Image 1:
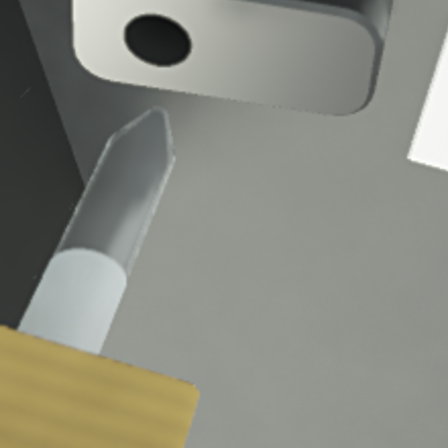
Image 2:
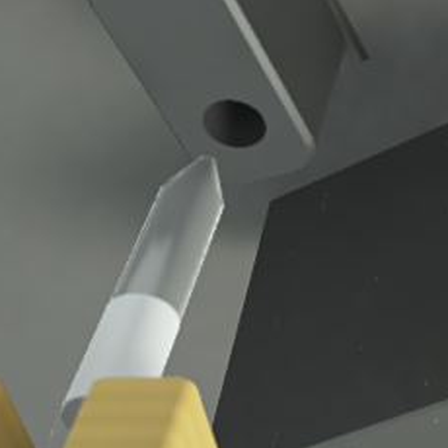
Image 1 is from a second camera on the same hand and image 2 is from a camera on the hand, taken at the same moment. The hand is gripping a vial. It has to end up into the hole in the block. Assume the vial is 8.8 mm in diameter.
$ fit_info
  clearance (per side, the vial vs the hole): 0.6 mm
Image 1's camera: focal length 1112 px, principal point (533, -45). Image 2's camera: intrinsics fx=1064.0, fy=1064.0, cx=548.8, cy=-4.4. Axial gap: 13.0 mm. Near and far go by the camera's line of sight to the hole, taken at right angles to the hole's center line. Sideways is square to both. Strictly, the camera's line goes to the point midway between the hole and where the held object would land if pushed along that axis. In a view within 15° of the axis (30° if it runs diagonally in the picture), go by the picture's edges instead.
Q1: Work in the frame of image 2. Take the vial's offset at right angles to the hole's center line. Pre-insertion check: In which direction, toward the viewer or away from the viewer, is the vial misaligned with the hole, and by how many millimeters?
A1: Toward the viewer, 4 mm
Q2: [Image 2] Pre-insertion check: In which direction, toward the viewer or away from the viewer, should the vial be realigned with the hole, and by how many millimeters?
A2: Away from the viewer, 4 mm
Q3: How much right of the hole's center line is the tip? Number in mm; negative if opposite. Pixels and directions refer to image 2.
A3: -2
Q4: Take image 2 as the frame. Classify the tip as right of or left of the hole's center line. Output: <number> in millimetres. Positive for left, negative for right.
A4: +2
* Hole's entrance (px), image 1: (157, 40)
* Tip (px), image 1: (159, 111)
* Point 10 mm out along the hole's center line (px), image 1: (136, 85)
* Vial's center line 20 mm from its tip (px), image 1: (110, 222)
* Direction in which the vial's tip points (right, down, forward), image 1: [0.02, -0.56, 0.83]
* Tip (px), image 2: (207, 160)
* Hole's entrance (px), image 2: (234, 124)
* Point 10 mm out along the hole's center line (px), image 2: (217, 168)
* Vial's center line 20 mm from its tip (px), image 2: (163, 267)
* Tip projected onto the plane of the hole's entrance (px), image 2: (230, 103)
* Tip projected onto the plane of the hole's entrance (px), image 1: (185, 52)
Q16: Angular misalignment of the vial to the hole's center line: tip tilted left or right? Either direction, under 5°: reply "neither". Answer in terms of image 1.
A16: neither
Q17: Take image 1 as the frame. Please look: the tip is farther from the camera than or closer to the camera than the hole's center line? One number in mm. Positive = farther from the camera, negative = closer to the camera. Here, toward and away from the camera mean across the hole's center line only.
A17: 0
